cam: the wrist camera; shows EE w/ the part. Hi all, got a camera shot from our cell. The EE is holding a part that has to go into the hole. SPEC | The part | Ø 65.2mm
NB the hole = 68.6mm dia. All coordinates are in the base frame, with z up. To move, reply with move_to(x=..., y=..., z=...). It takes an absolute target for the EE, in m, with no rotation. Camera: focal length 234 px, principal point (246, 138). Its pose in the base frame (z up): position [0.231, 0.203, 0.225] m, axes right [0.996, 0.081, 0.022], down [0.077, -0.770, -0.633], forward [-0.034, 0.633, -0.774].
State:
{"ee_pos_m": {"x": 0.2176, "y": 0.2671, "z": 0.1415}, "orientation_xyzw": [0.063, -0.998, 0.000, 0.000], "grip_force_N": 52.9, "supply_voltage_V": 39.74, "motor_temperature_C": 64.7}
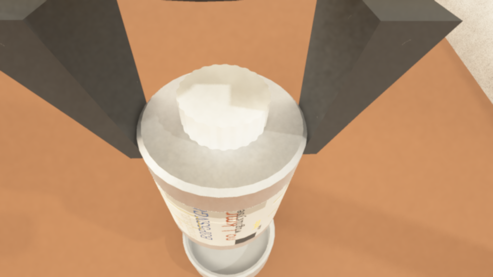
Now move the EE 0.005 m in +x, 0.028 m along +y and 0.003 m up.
move_to(x=0.2226, y=0.2951, z=0.1445)
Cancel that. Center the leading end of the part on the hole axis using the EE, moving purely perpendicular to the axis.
move_to(x=0.2179, y=0.2674, z=0.1415)
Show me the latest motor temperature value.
64.7 C
